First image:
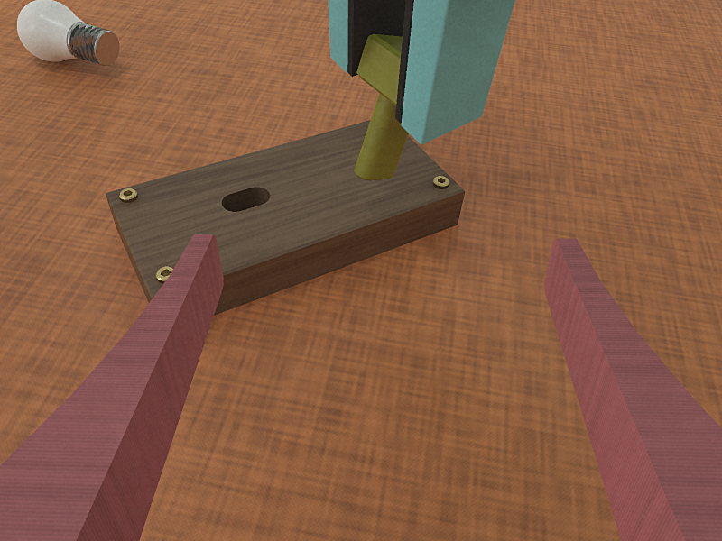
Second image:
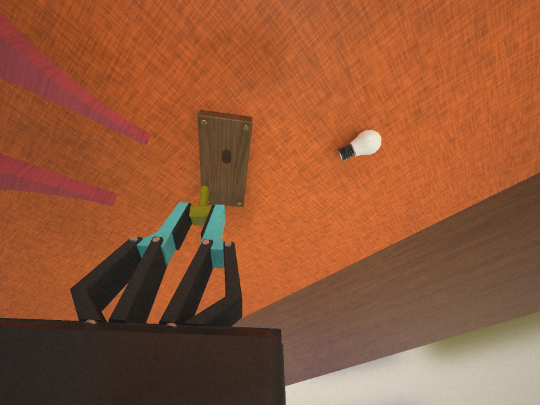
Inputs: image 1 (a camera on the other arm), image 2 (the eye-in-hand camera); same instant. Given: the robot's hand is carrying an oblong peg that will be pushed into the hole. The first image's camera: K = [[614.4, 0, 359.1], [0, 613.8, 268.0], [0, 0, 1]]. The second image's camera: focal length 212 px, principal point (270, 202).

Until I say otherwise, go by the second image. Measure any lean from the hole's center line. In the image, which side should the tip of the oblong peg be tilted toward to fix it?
Right

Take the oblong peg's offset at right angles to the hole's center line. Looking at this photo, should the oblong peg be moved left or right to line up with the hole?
It should be moved right.

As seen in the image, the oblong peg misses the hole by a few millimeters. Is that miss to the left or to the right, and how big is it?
To the left, 13.1 mm

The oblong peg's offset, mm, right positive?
-13.1 mm

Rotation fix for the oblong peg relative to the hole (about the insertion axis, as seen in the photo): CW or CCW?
CW

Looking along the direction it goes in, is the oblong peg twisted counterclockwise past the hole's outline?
Yes.

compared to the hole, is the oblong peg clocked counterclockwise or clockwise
counterclockwise

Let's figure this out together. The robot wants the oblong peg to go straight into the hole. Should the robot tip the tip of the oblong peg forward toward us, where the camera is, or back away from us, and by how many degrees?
Back away from us, 16 degrees.

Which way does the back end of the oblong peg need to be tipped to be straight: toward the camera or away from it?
The back end needs to be tipped toward the camera.

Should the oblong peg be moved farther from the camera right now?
No

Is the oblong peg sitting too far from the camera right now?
Yes
